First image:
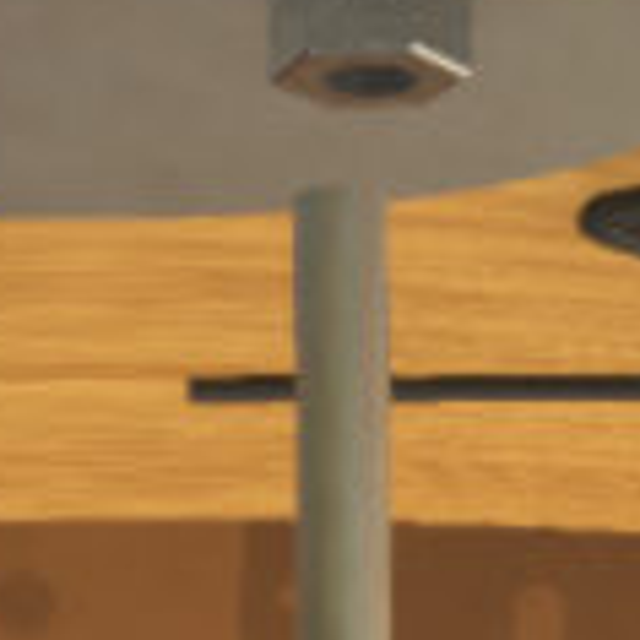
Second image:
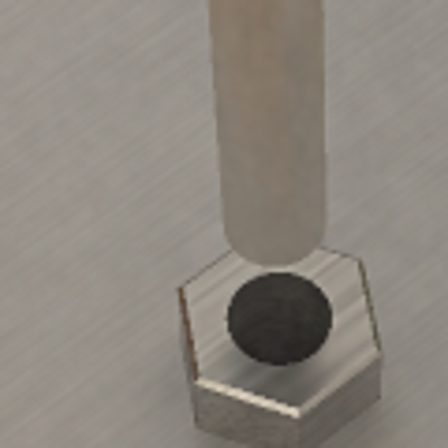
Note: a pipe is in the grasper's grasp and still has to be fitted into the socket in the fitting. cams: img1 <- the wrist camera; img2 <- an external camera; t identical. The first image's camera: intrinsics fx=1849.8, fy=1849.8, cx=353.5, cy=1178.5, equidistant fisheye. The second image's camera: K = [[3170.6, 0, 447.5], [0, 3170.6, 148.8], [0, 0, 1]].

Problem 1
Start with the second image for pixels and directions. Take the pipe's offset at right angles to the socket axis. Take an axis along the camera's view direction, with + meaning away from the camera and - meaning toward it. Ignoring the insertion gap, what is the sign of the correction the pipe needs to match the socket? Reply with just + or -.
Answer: -
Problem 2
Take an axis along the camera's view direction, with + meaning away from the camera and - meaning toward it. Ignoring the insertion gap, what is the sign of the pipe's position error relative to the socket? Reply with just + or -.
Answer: +
